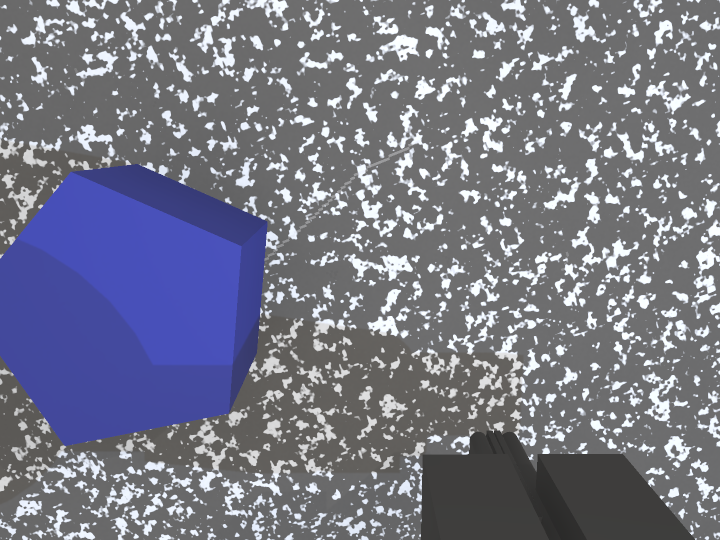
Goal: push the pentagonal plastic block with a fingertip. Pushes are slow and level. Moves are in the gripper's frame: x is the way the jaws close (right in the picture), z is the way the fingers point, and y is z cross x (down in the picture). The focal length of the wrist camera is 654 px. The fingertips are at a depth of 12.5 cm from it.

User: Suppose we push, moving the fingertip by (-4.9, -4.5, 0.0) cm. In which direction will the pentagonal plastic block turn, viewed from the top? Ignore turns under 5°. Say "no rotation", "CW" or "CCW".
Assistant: CCW

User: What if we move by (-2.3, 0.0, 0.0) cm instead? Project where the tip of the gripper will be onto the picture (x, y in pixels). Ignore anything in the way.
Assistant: (370, 470)

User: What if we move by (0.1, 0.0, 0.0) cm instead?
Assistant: (495, 469)
